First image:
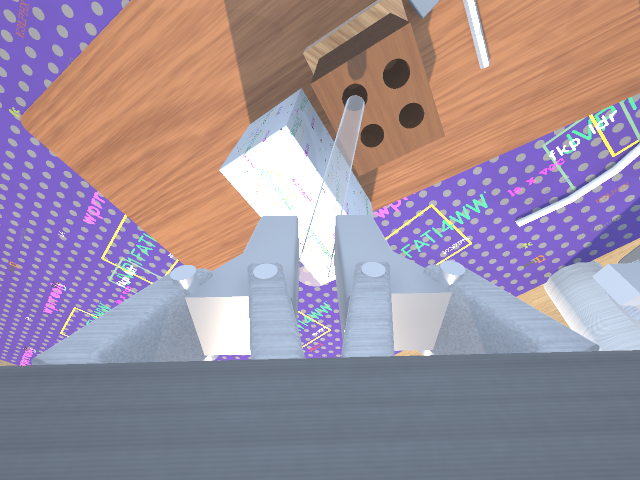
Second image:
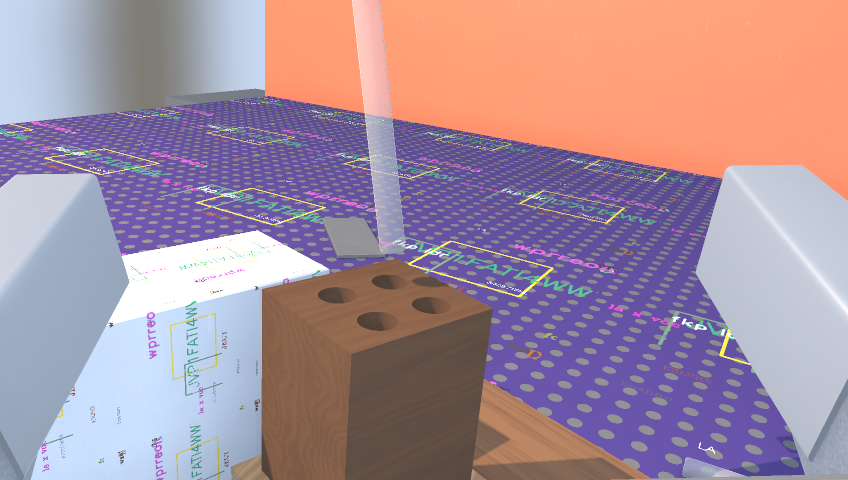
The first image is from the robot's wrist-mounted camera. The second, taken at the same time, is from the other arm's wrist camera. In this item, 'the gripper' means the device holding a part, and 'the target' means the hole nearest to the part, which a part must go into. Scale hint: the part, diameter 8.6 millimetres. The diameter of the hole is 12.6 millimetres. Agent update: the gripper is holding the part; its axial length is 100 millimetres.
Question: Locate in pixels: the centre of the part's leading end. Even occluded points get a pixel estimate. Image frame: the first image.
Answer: [355, 103]
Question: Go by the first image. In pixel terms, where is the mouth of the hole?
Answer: [354, 97]
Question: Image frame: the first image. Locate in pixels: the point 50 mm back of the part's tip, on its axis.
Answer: [340, 165]
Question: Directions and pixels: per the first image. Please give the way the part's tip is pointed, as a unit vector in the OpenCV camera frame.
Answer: [0.19, -0.74, 0.64]
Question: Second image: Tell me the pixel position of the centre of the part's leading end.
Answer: [393, 250]
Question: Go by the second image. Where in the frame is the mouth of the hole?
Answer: [390, 281]
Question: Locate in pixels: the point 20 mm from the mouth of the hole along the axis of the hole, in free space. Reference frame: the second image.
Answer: [394, 226]
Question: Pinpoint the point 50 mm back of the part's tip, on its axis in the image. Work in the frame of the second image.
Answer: [376, 98]
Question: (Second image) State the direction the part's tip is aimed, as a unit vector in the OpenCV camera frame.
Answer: [0.09, 0.97, 0.24]
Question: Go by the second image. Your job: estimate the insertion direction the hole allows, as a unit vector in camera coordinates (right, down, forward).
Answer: [-0.08, 0.94, 0.33]
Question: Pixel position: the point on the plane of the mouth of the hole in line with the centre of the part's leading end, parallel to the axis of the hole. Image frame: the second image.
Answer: [390, 281]
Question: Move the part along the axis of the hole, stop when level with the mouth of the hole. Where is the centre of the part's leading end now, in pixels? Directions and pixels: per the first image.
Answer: [354, 97]
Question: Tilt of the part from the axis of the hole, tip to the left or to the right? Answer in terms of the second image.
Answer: right
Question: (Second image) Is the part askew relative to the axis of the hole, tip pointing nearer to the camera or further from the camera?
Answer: nearer
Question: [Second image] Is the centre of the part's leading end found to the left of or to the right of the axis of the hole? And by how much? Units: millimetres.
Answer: 0 mm
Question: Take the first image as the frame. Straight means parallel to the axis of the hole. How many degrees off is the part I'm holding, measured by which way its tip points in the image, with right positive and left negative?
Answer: 8°
